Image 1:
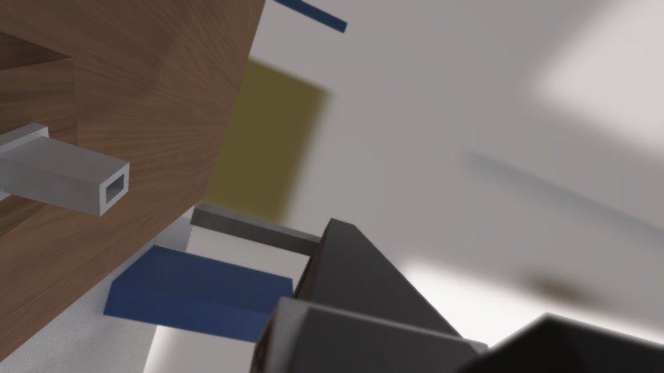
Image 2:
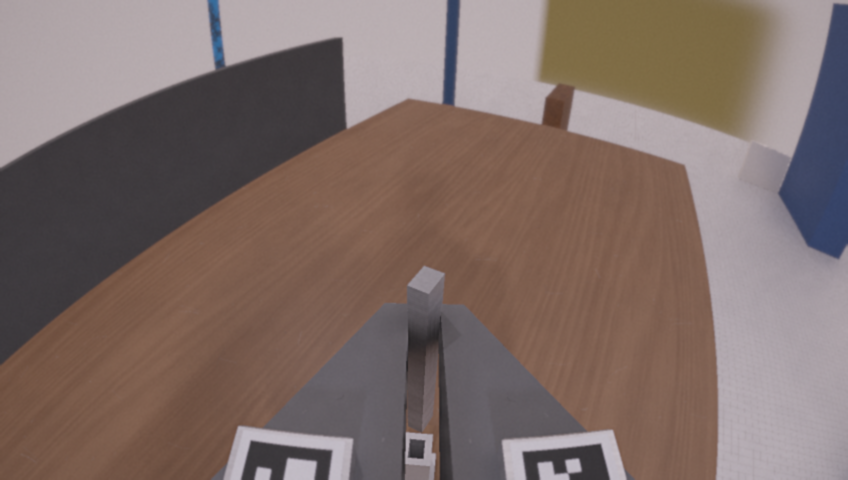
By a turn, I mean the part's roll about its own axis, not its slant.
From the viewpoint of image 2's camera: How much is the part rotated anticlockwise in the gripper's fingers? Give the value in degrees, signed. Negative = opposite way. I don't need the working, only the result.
-29
